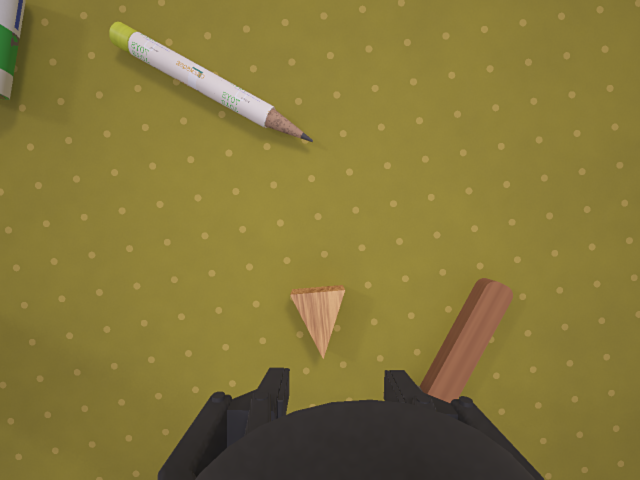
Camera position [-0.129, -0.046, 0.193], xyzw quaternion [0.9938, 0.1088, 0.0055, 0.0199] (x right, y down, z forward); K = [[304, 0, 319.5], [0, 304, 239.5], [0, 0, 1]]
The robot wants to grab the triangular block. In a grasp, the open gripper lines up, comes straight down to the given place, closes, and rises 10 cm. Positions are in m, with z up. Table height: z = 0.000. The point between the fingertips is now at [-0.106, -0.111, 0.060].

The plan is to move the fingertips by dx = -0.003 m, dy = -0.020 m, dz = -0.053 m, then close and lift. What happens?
The fingers miss it, and close on air.

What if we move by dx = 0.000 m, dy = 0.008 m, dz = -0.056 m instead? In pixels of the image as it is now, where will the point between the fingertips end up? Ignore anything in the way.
[334, 325]

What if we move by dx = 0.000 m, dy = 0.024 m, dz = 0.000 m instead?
[348, 331]

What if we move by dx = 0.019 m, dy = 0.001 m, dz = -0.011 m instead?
[374, 377]

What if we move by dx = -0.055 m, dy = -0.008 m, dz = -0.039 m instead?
[235, 342]

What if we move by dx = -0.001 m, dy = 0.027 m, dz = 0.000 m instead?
[348, 323]

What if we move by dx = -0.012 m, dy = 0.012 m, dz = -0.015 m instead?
[316, 339]

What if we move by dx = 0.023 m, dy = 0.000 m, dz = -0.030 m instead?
[375, 364]
